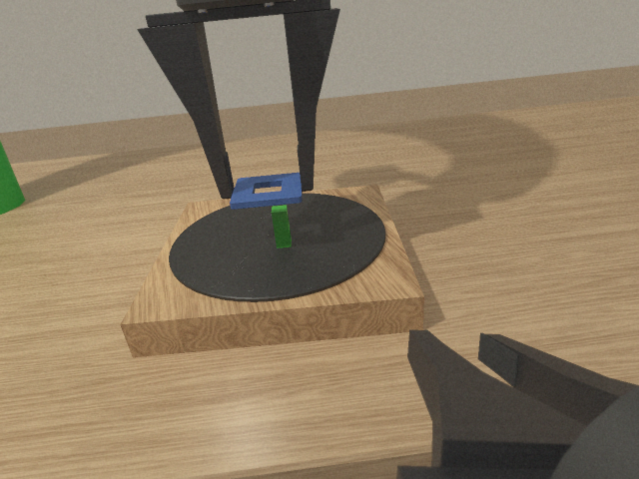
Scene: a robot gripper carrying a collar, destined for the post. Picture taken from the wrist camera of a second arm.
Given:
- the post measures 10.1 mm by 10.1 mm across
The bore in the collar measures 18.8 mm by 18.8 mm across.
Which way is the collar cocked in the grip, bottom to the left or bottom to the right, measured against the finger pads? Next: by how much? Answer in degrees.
Unclear from this view: somewhere between 19.0° left and 18.0° right. A closer look or another angle would help.
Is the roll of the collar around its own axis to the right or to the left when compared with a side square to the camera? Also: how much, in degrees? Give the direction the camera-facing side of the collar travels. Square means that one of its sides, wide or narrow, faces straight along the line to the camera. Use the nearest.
Left, 6.5°
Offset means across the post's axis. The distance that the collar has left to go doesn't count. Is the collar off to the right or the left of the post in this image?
The left
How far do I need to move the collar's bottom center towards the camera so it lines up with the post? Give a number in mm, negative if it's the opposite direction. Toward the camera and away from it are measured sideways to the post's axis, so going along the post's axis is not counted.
+2.5
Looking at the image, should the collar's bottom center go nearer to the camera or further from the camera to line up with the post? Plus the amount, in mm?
Nearer, 2.5 mm
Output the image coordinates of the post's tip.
(279, 208)
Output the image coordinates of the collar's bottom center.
(268, 192)
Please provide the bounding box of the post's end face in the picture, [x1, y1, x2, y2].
[271, 204, 286, 212]
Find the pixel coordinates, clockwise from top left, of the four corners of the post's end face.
(272, 206), (286, 204), (286, 211), (271, 212)
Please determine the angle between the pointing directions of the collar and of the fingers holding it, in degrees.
0.0°
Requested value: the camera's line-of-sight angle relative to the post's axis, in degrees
66.1°
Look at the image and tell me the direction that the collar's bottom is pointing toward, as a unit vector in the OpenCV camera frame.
[0.09, 0.88, 0.48]
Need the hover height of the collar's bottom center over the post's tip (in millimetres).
11.5 mm
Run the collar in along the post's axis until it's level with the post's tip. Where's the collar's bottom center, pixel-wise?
(270, 208)
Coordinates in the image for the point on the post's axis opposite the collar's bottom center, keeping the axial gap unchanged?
(276, 192)
